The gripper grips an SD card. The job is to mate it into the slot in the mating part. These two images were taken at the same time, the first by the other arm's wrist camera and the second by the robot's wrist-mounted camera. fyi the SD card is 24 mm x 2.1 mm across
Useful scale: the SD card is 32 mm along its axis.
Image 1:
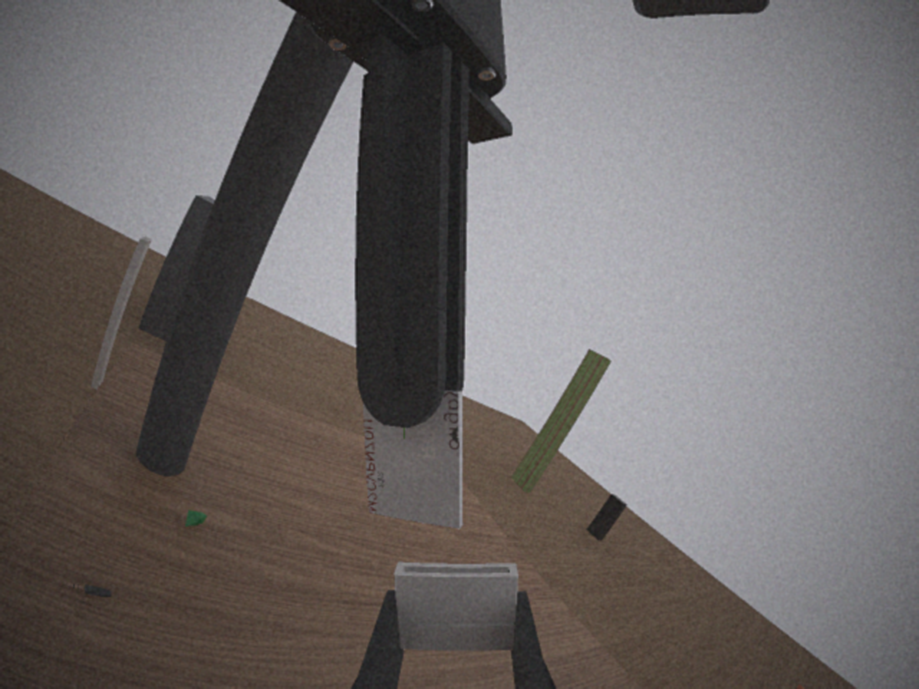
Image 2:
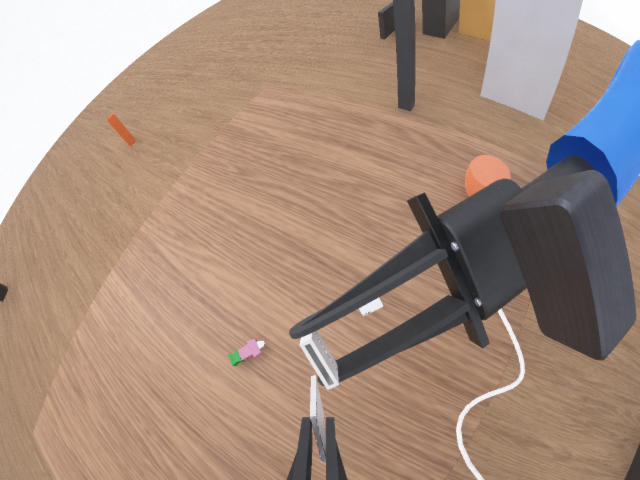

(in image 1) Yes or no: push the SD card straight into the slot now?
No. Turn the SD card 18 degrees counterclockwise, as seen from its rear end. Move the SD card 9.7 mm right and 6.9 mm to the near side. Then slide it straight in.

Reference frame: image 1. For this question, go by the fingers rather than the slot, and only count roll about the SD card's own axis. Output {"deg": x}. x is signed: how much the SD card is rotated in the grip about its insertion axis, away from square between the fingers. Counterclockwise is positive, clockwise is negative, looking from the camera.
{"deg": 9}

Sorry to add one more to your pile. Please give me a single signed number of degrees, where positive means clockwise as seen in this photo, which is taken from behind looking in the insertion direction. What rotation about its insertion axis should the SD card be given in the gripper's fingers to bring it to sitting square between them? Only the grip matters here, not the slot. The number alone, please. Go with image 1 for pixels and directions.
9
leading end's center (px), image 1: [414, 519]
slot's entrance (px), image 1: [456, 570]
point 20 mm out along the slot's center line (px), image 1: [455, 492]
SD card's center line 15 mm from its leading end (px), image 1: [411, 461]
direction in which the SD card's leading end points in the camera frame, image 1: [0.01, 1.00, 0.02]
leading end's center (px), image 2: [318, 397]
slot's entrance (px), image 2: [319, 365]
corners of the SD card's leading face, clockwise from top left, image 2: [311, 375], [315, 375], [324, 417], [320, 417]
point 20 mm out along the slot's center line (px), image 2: [318, 385]
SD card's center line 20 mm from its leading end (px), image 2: [318, 422]
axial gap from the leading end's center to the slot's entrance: 10.6 mm
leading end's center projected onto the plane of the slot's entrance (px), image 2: [318, 386]
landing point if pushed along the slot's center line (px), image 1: [415, 557]

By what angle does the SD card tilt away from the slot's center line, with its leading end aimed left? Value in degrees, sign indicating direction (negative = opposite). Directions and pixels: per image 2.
2

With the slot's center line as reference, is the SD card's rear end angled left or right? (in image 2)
right
